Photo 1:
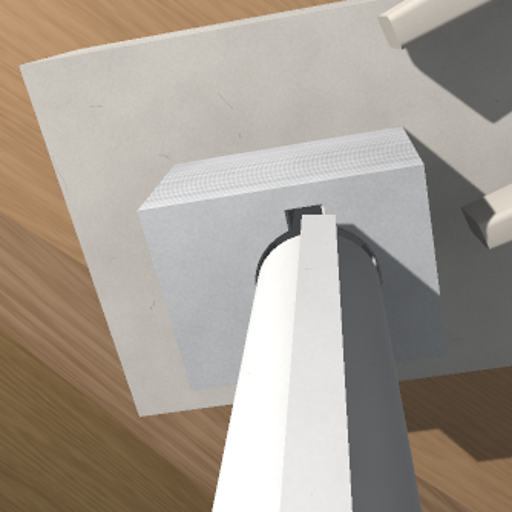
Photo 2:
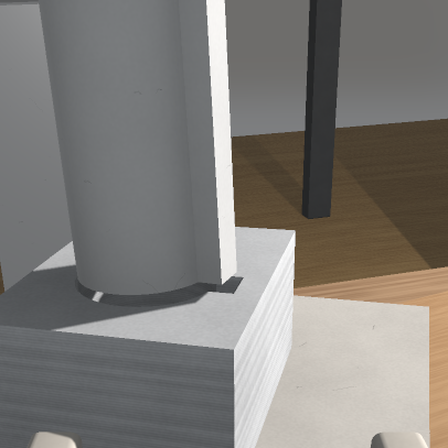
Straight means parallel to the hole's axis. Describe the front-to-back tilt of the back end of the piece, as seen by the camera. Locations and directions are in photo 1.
Leaning away from the camera
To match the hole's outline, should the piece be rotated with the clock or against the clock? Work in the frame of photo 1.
against
